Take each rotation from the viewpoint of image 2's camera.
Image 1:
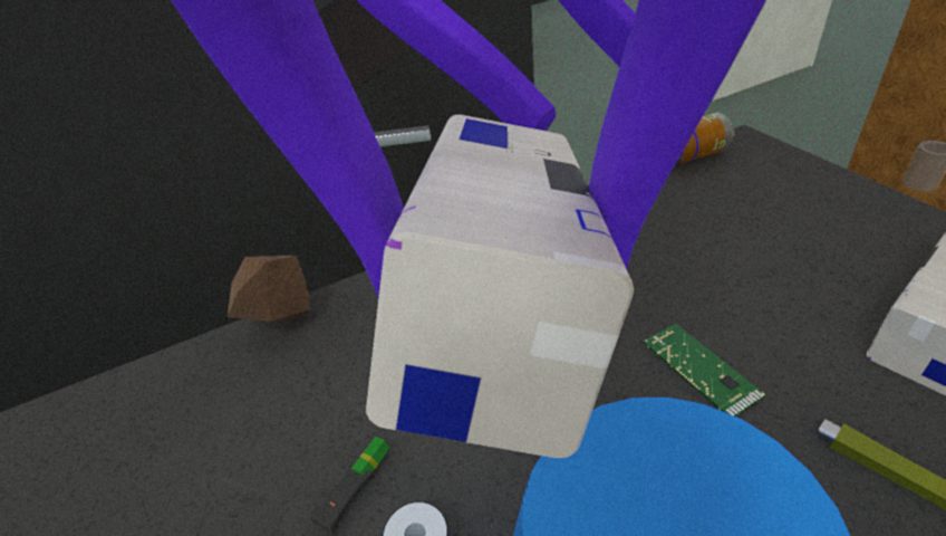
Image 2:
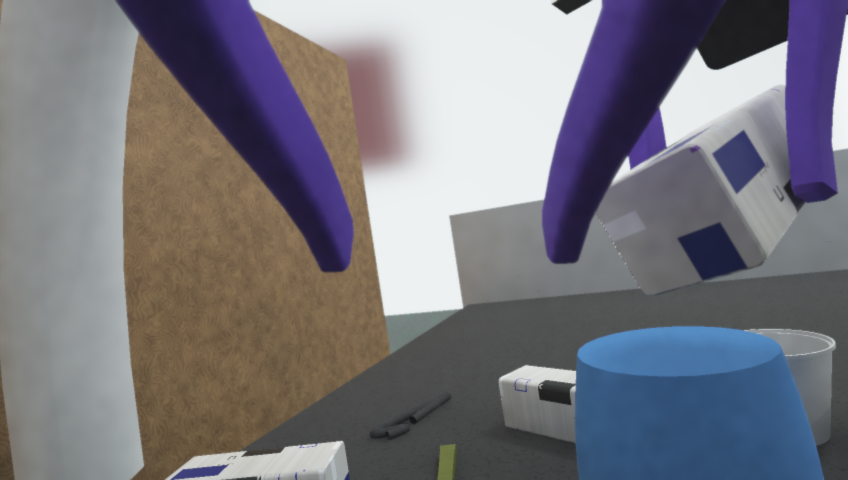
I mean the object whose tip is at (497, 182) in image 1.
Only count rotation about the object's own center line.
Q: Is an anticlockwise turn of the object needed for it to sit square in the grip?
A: No
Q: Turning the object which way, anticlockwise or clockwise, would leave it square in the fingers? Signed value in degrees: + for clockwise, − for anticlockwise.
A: 14
